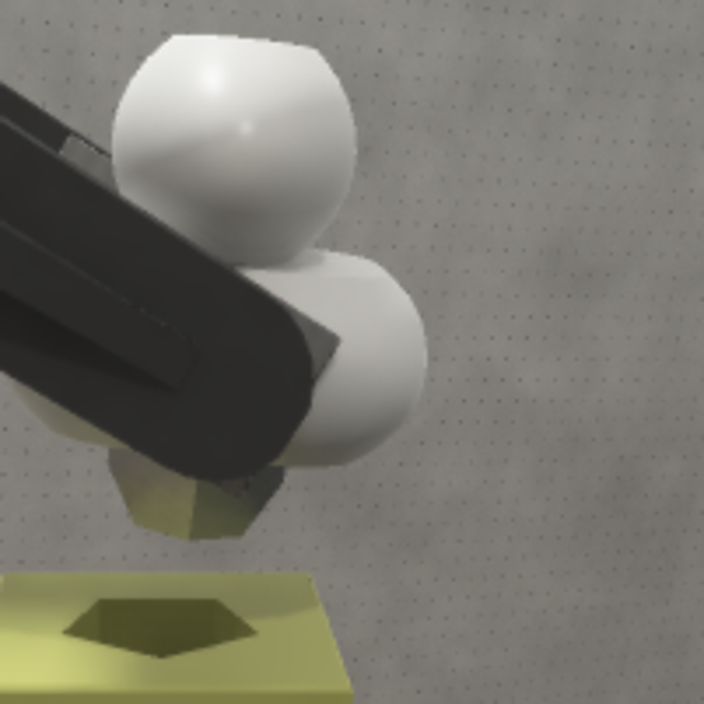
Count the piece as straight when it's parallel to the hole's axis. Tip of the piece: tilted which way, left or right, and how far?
6° to the left

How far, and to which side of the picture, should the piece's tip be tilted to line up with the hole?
6° to the right

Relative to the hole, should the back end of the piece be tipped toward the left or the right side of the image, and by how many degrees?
Toward the left side, 6 degrees

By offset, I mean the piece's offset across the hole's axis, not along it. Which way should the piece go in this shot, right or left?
It should go left.
